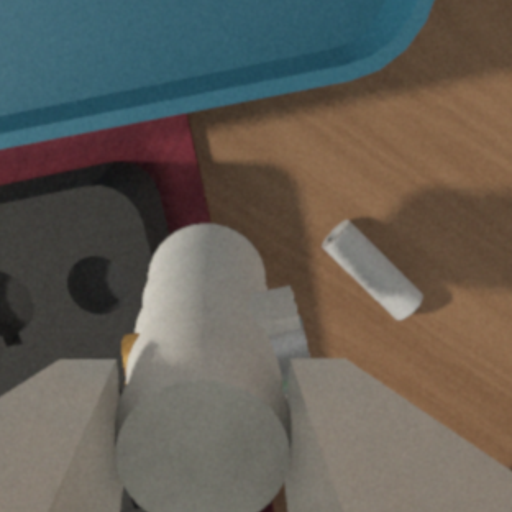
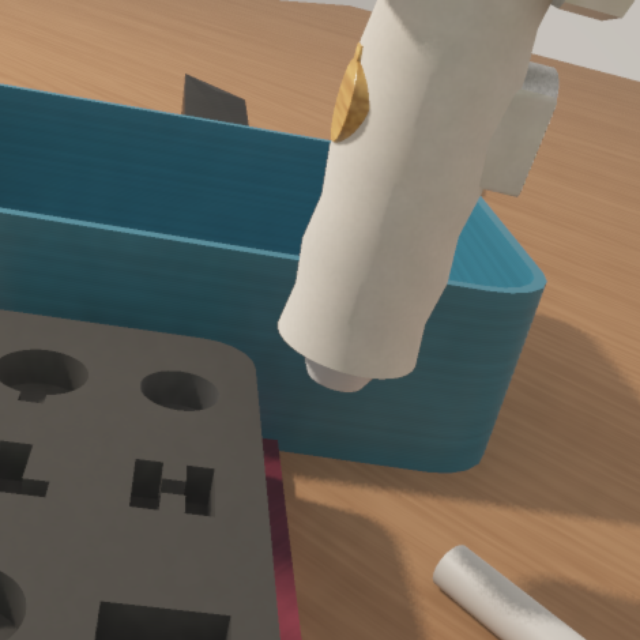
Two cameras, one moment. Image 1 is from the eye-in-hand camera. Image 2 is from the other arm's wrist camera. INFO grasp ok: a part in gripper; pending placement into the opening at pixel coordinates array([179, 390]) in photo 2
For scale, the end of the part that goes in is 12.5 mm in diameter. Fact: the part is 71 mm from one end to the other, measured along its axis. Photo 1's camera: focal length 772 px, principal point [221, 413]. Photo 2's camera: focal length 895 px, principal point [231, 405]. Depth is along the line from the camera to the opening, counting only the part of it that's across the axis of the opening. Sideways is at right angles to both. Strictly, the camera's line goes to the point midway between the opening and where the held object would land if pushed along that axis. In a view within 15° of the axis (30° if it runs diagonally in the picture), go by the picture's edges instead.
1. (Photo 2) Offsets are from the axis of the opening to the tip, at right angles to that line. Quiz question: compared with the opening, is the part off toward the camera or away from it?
Away from it
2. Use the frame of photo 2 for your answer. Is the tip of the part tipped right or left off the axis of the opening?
left
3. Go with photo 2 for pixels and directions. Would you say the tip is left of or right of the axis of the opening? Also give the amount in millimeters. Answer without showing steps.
right, 24.0 mm
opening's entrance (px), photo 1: [97, 285]
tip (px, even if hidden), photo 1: [207, 271]
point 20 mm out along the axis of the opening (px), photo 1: [76, 321]
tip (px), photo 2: [335, 376]
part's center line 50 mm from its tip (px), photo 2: [443, 56]
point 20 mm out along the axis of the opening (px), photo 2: [198, 274]
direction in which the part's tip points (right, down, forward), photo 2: [-0.23, 0.84, 0.49]
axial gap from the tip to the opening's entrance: 6.0 mm
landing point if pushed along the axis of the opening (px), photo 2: [327, 408]
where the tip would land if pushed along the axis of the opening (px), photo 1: [209, 262]
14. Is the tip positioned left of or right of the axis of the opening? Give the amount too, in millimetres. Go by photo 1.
right, 19.2 mm
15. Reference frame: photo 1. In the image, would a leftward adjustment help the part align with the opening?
Yes
